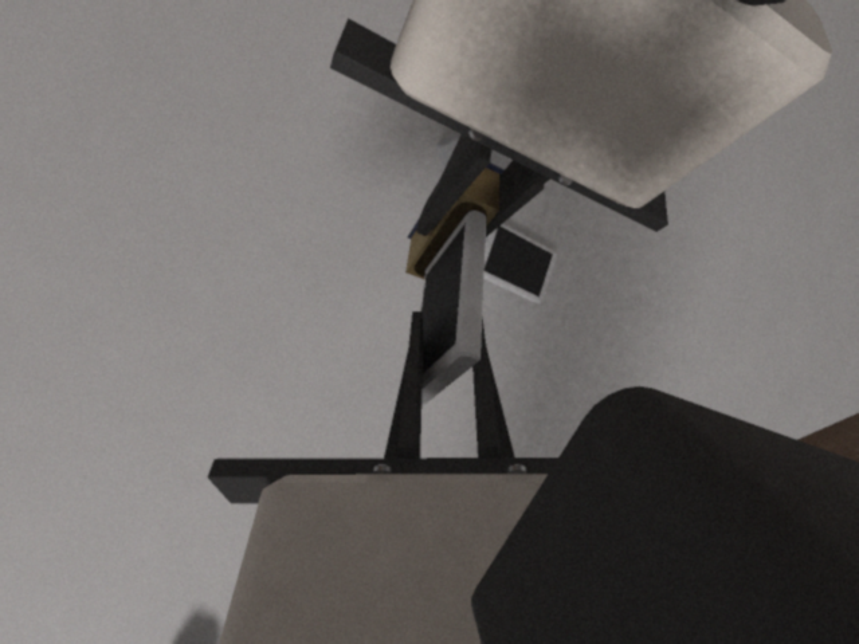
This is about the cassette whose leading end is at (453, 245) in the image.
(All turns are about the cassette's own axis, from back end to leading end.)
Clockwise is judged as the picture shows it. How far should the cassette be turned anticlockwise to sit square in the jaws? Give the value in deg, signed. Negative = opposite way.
28
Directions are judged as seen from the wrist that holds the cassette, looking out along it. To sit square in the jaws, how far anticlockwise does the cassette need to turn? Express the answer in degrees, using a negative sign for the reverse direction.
28
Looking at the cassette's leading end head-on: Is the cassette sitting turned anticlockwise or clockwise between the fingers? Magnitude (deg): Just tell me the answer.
anticlockwise, 28°
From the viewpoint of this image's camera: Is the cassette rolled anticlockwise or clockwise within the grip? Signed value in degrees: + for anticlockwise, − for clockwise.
-28
